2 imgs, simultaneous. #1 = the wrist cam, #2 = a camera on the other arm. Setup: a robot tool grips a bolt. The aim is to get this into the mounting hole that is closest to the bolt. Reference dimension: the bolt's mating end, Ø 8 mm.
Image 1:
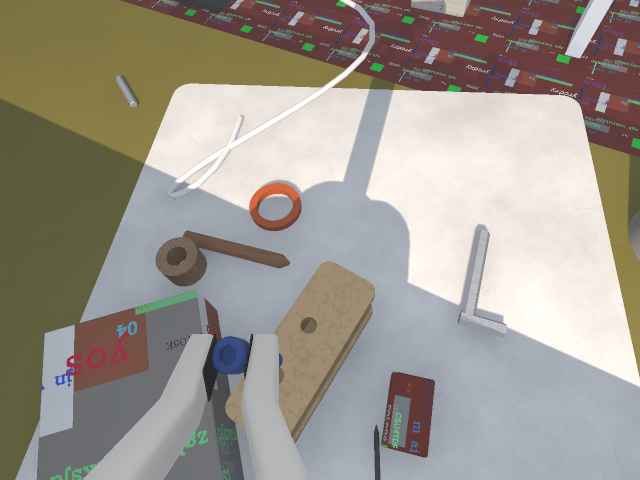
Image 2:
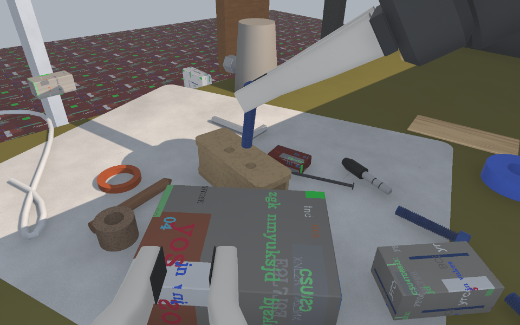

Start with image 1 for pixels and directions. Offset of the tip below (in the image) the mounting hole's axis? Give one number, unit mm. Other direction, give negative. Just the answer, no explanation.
-4.3

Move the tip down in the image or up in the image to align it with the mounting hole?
Down

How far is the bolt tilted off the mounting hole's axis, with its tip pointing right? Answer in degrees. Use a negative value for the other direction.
7.8

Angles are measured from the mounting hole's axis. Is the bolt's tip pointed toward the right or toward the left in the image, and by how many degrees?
Toward the right, 7.8°

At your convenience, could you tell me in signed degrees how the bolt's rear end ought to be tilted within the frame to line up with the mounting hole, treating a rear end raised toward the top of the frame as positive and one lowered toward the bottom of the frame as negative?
+8.3°

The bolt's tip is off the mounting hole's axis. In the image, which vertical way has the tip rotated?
Up

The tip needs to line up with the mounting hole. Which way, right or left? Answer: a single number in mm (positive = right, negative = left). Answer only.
-2.2

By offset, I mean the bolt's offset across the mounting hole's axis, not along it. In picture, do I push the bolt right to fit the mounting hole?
No

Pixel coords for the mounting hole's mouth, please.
[275, 375]

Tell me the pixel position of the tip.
[274, 360]

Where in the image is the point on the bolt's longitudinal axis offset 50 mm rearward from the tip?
[227, 355]

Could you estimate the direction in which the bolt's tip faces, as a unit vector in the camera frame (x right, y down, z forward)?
[0.22, 0.32, 0.92]

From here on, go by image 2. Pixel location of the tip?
[246, 145]

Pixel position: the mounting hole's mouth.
[250, 165]

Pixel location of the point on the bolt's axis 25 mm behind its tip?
[249, 117]

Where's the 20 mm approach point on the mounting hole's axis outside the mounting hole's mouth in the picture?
[251, 142]

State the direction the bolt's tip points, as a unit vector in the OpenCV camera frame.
[-0.11, 0.73, 0.68]

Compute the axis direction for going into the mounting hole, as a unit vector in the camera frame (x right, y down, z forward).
[-0.02, 0.84, 0.54]

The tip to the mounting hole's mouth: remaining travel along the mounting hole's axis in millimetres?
15.4 mm

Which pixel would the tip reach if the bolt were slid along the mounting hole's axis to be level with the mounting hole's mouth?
[246, 163]

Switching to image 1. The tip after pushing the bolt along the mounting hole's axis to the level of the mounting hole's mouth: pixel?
[280, 366]

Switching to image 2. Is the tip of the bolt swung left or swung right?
It's swung left.

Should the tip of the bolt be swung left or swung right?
It should be swung right.
